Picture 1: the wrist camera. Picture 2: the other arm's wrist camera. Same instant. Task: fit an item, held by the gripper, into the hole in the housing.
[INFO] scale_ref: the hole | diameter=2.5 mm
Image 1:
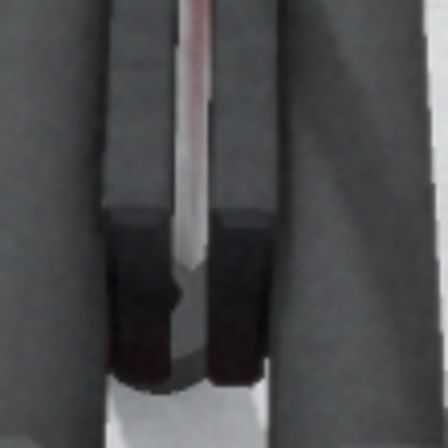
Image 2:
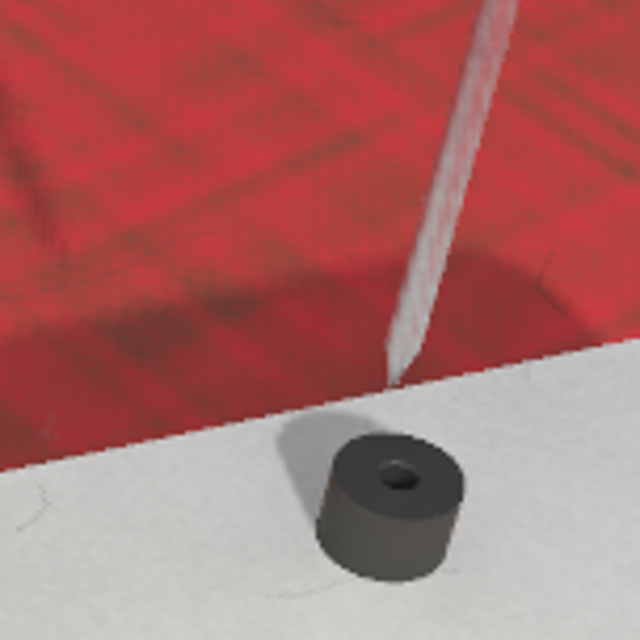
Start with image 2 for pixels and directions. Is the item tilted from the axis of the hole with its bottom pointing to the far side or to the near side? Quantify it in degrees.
0°
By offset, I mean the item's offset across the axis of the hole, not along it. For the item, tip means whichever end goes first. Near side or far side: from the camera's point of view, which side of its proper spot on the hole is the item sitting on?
Far side
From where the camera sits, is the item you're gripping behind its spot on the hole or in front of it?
Behind
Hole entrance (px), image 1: (159, 294)
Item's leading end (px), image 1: (189, 270)
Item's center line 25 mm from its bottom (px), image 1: (193, 61)
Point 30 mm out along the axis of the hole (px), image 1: (157, 52)
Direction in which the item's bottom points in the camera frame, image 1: [0.00, 0.60, 0.80]
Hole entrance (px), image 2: (399, 475)
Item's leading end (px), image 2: (391, 384)
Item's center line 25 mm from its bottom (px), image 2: (486, 42)
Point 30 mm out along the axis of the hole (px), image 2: (514, 77)
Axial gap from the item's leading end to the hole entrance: 6.3 mm
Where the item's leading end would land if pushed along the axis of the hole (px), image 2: (370, 460)
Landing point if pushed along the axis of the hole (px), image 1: (188, 312)
